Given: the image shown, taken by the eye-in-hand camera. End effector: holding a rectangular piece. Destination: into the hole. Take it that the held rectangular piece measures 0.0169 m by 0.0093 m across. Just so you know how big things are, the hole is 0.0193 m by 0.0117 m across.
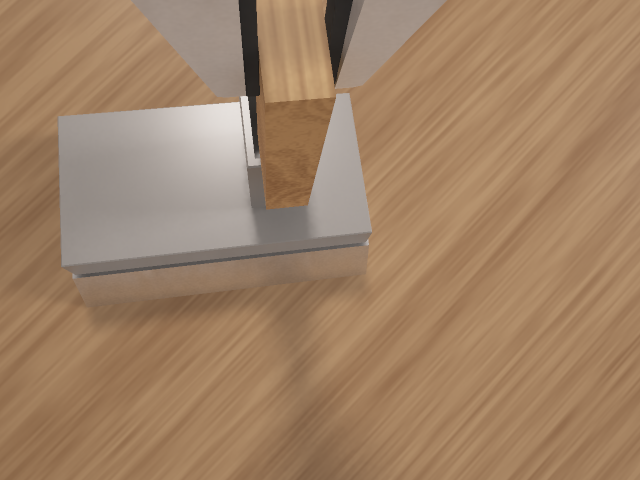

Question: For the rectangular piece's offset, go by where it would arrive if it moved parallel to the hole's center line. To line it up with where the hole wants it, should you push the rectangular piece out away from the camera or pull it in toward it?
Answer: Push out

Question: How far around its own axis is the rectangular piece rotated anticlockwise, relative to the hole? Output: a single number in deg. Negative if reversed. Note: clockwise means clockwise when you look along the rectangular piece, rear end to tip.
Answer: 0

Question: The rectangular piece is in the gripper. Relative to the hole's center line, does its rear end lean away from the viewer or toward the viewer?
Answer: toward

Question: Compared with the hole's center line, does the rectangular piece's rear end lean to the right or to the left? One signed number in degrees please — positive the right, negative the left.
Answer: 0
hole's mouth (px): (275, 118)
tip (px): (282, 171)
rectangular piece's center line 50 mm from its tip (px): (292, 51)
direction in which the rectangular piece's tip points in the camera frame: [-0.09, 0.21, 0.97]
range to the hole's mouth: 13.5 cm
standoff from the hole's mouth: 3.7 mm
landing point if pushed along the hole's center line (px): (282, 177)
